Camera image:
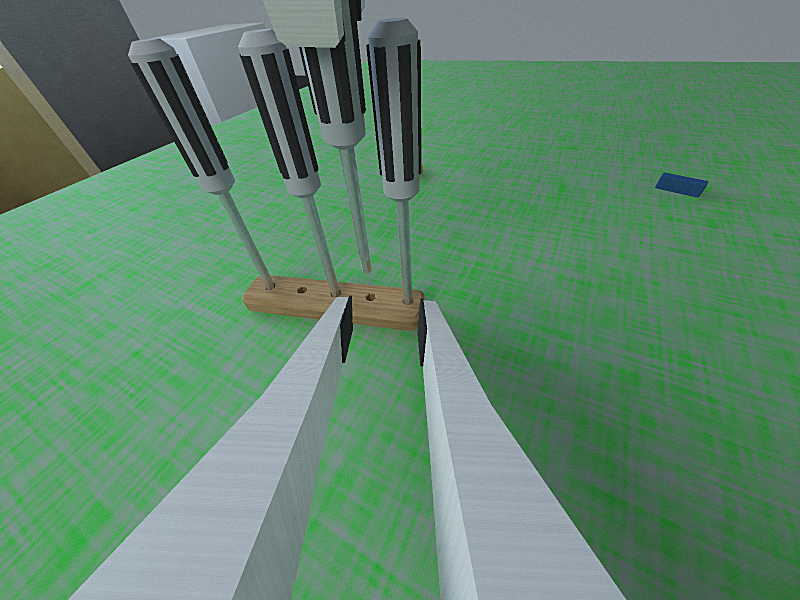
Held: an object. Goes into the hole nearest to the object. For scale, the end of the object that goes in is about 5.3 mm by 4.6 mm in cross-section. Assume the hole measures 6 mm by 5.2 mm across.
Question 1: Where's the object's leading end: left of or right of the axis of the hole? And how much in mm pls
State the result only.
0.3 mm right

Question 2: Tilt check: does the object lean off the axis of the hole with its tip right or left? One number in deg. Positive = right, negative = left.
-0.4

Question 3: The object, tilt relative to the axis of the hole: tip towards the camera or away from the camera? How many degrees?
10.0° away

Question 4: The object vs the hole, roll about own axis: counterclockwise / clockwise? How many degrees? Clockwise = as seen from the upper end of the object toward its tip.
Unclear from this view: somewhere between 18.0° clockwise and 17.0° counterclockwise. A closer look or another angle would help.

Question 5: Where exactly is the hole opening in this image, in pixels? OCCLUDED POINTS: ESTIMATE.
(370, 296)

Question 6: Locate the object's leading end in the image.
(366, 270)

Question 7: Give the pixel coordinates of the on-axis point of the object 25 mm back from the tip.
(361, 235)

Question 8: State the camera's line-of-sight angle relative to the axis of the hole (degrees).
44.5

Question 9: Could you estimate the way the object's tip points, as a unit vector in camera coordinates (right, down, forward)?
[0.04, 0.56, 0.83]

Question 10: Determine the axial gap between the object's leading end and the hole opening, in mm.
19.6

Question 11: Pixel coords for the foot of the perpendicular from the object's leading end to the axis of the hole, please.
(366, 271)

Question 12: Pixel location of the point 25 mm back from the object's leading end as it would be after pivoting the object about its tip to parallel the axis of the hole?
(359, 230)

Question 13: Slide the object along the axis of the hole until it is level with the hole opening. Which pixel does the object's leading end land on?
(371, 296)

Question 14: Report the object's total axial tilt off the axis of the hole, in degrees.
10.0
